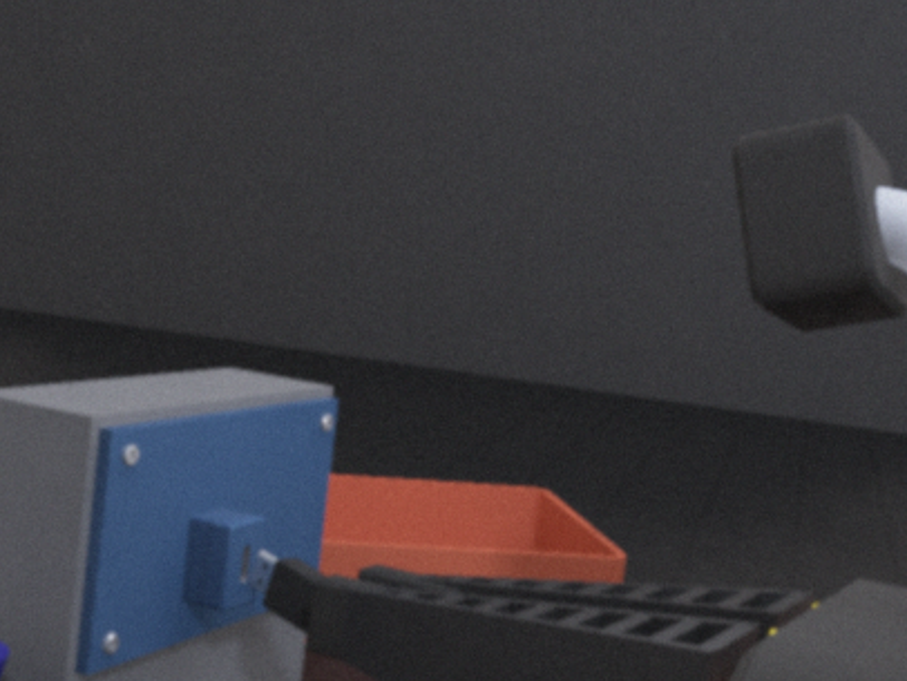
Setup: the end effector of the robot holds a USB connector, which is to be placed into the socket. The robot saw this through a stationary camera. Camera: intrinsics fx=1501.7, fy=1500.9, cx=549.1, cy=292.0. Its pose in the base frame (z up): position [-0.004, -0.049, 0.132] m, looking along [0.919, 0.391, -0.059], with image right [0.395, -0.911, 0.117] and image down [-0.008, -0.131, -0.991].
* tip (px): (256, 567)
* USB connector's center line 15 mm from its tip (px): (303, 596)
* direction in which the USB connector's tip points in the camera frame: [-0.79, -0.33, 0.52]
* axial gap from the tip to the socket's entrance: 2 mm
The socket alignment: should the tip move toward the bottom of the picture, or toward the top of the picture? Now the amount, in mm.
0 mm
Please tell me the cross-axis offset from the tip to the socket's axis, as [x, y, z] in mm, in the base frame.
[-1.3, 0.0, 0.6]
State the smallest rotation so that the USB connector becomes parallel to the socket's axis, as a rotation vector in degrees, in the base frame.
[-12, 0, 10]
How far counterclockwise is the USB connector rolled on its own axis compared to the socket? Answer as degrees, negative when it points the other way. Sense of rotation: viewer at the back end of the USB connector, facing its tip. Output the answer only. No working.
-3
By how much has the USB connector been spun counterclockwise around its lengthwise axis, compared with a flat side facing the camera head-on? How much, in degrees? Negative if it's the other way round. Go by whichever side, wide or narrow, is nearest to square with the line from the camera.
+24
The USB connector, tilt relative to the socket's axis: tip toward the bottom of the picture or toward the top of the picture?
up
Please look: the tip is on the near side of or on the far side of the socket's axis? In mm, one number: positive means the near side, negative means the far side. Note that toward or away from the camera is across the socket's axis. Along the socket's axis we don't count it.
-1
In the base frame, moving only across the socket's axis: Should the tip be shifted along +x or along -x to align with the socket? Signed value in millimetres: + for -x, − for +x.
+1
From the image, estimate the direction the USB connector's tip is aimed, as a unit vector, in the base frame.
[0.17, 0.96, 0.20]
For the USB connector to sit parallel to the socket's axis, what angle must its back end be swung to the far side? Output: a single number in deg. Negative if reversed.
+6
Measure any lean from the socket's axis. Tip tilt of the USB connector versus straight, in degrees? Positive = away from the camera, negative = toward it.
+6°
